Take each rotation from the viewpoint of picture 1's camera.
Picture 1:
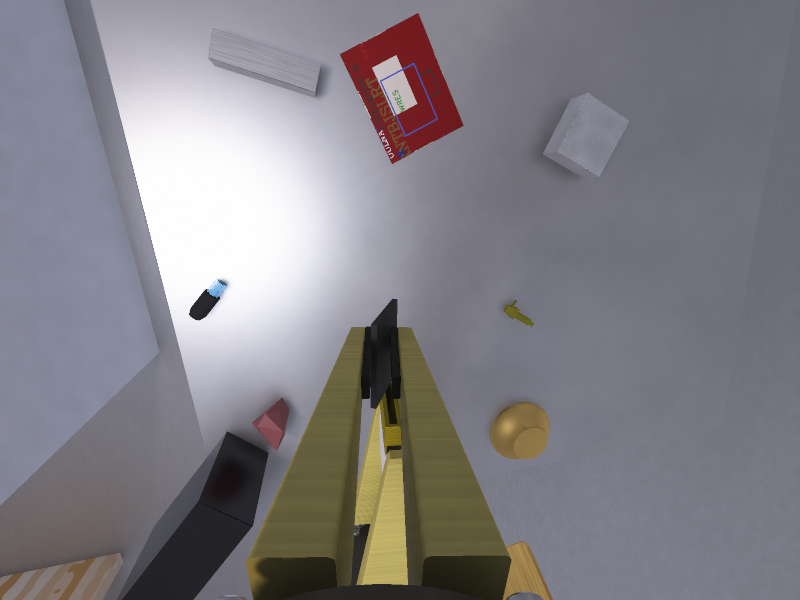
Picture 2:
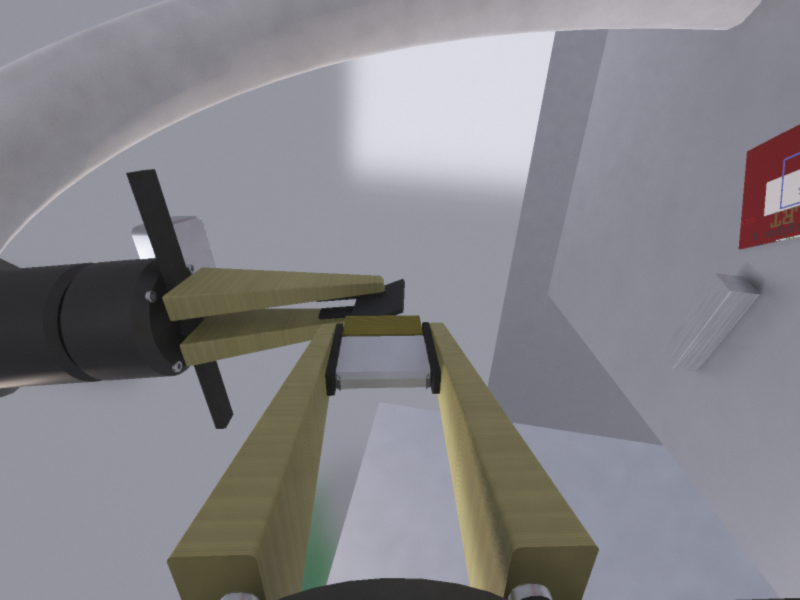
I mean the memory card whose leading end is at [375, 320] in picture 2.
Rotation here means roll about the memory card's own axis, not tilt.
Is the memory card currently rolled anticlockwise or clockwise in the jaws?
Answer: clockwise

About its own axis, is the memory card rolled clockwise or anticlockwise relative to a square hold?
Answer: clockwise
